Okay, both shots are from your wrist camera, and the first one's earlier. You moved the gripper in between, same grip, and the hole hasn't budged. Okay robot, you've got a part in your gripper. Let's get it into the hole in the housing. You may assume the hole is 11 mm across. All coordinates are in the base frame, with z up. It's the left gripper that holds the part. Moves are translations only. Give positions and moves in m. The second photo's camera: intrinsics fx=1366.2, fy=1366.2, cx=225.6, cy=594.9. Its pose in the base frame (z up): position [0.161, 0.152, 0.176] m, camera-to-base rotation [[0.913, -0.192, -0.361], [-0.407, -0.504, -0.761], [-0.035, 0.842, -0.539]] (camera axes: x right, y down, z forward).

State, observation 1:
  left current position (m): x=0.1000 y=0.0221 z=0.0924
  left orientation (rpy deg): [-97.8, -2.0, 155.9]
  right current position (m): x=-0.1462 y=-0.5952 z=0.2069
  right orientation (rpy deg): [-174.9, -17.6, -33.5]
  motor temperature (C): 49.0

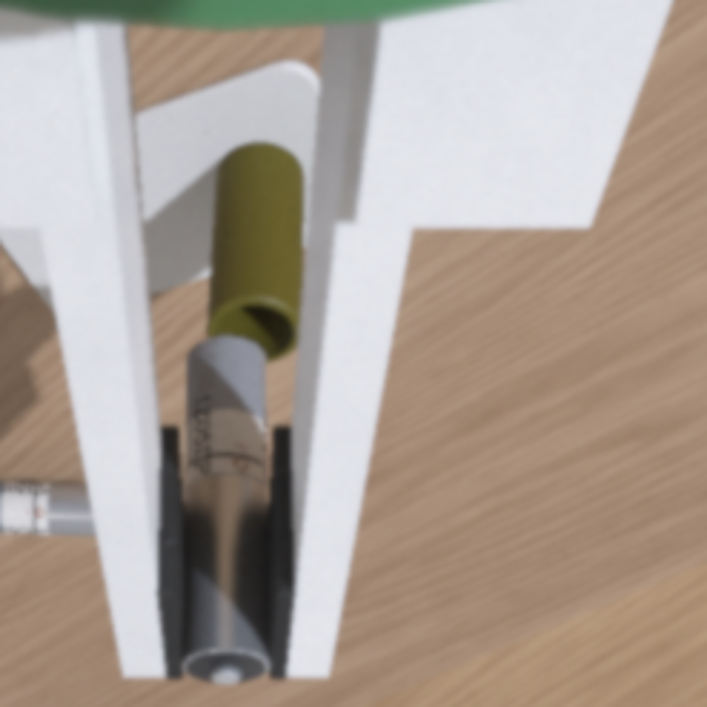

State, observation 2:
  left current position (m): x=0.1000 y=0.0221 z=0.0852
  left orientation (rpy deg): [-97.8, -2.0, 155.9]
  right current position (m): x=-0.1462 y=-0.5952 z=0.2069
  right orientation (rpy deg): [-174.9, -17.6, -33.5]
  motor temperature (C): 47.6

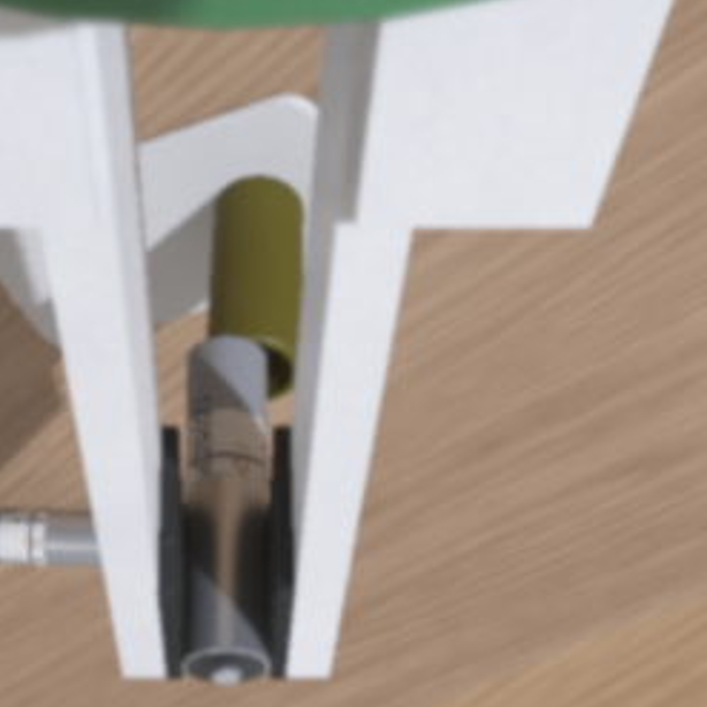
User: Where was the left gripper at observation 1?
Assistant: x=0.1000 y=0.0221 z=0.0924
